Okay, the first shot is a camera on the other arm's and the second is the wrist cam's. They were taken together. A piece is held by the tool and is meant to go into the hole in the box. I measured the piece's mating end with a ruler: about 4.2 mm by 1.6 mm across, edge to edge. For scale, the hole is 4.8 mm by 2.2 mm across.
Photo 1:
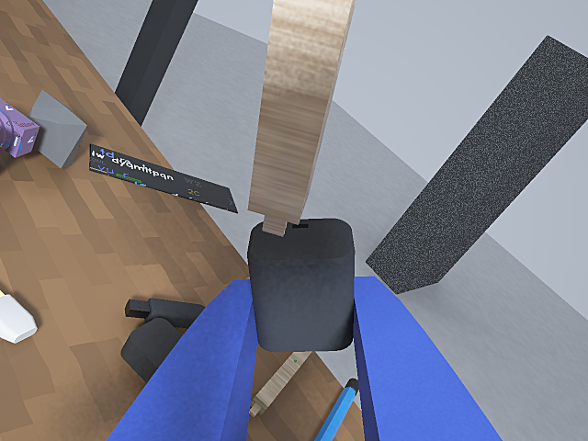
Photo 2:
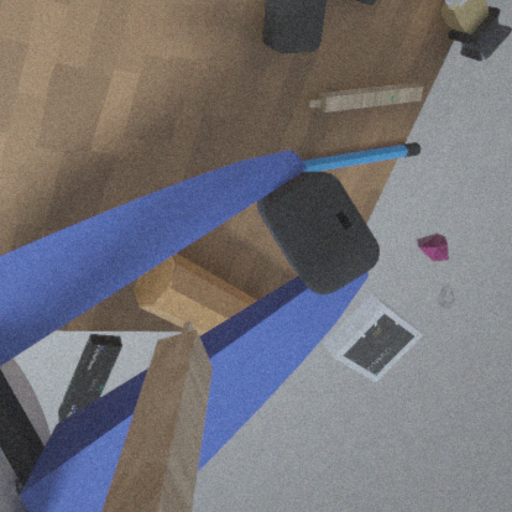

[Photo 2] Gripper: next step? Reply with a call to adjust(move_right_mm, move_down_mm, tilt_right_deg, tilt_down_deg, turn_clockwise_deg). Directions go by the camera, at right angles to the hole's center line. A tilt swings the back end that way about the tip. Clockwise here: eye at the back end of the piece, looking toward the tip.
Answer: adjust(40.1, -20.4, 5, -18, -12)
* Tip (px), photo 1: (273, 231)
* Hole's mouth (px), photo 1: (300, 225)
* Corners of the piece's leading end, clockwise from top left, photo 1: (264, 225), (285, 231), (283, 237), (262, 230)
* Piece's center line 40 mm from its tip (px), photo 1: (311, 28)
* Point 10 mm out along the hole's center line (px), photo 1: (298, 197)
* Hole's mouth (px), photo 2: (343, 220)
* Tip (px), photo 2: (191, 329)
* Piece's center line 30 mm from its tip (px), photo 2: (163, 448)
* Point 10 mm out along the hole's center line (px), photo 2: (353, 224)
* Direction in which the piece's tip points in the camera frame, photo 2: [0.09, -0.25, 0.96]
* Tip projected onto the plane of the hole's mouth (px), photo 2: (196, 296)
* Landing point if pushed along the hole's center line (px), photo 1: (282, 335)

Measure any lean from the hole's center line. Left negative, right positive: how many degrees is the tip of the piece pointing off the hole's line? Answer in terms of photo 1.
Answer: -11°

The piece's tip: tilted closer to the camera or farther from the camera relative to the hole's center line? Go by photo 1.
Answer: Farther

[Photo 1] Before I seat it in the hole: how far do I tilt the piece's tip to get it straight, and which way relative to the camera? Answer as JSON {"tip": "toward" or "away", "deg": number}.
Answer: {"tip": "toward", "deg": 15}
